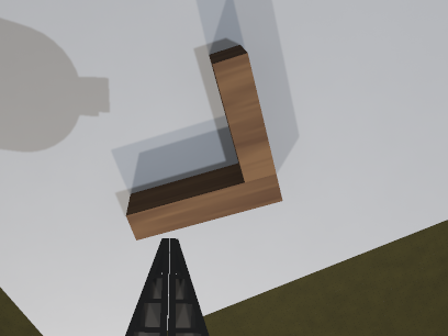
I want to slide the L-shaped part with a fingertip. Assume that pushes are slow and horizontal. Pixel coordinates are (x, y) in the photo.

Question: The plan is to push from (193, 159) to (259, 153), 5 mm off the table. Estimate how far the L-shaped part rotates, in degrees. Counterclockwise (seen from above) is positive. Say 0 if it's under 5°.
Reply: 0
